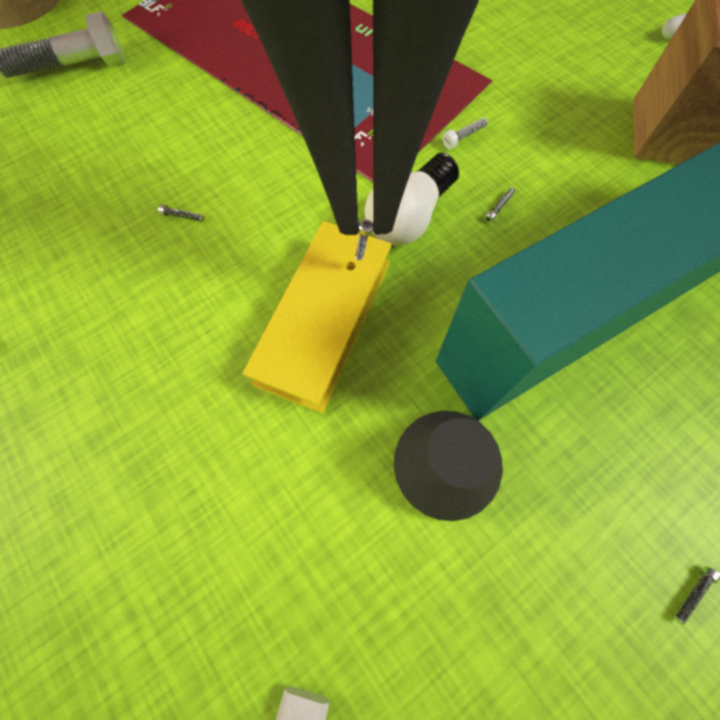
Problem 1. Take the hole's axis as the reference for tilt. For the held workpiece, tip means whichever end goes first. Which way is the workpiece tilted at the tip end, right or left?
Left
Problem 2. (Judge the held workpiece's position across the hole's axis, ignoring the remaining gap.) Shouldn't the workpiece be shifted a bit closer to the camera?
No
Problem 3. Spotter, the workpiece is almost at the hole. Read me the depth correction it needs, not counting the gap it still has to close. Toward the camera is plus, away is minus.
-1 mm
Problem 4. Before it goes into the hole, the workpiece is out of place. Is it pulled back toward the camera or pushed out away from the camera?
Pulled back
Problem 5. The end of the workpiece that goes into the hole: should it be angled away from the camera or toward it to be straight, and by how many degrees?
Toward the camera, 2°
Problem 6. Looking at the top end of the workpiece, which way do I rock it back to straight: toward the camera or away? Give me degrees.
Away from the camera, 2°
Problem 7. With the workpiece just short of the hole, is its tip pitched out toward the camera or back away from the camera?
Back away from the camera
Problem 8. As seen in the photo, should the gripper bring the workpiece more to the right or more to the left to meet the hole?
It should bring it more to the left.
